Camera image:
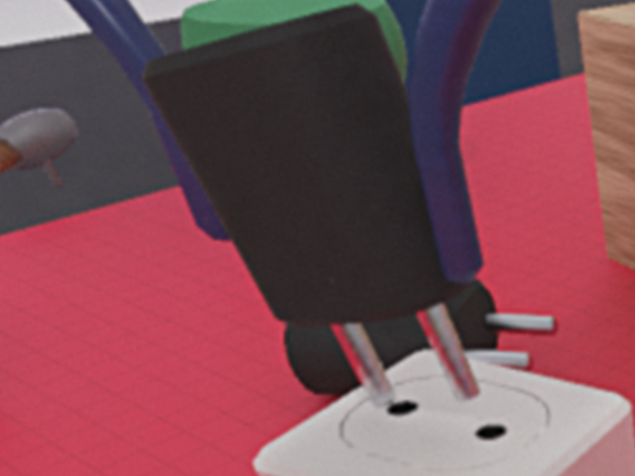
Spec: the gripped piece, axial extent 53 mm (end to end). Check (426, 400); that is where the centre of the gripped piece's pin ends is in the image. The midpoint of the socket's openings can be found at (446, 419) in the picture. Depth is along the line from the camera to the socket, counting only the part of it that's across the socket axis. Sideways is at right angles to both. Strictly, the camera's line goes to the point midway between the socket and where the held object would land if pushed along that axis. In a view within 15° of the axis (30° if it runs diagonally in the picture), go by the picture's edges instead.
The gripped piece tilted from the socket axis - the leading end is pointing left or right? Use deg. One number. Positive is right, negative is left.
+9
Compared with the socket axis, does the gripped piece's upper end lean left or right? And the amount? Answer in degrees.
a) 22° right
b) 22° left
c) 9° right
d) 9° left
d
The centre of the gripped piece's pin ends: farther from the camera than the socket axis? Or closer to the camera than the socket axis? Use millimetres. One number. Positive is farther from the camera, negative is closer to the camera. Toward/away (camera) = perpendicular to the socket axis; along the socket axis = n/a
+2.9
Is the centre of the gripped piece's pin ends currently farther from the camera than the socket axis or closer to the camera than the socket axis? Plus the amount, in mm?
2.9 mm farther
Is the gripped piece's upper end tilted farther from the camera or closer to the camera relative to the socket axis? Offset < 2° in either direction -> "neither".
farther
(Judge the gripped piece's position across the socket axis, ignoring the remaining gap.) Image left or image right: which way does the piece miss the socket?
Image left
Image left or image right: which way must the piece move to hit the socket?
Image right
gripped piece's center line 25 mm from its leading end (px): (354, 249)
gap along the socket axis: 2.7 mm
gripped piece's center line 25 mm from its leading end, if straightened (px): (383, 250)
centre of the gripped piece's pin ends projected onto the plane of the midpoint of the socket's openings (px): (430, 414)
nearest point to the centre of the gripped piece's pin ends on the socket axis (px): (442, 405)
